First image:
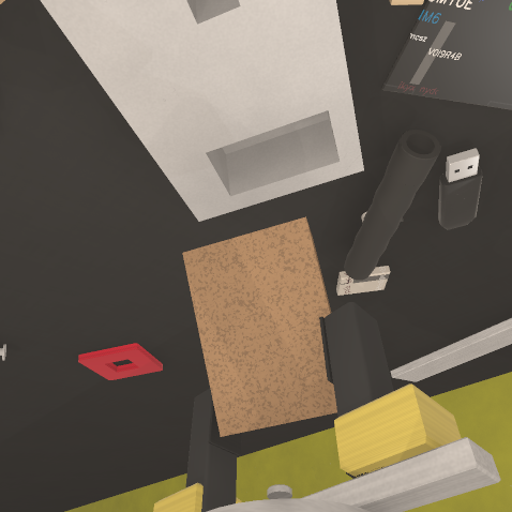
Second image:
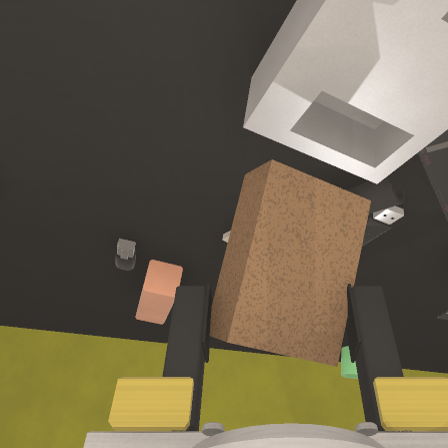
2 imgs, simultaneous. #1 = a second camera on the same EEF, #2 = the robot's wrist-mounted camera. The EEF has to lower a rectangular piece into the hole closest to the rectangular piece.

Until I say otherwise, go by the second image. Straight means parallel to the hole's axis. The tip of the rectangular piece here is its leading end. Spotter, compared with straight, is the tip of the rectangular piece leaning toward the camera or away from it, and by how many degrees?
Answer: Toward the camera, 16.6°

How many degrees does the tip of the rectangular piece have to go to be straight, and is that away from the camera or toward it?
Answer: 16.6°, away from the camera

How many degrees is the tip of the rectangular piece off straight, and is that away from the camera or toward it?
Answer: 16.6°, toward the camera

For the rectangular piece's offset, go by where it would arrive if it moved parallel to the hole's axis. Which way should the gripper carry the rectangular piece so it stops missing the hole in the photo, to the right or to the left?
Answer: It should carry it to the right.

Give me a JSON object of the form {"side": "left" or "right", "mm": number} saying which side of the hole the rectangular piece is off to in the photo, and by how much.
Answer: {"side": "left", "mm": 15}

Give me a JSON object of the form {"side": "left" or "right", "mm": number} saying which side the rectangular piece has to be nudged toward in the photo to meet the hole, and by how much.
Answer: {"side": "right", "mm": 15}

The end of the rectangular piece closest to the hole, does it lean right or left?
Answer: It leans right.

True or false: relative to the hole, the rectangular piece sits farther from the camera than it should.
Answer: False

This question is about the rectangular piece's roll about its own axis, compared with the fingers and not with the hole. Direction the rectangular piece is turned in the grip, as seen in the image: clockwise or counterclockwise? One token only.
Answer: clockwise

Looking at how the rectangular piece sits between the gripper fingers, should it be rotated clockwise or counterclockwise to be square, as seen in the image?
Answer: Counterclockwise

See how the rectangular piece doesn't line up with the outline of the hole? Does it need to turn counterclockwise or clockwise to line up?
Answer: counterclockwise
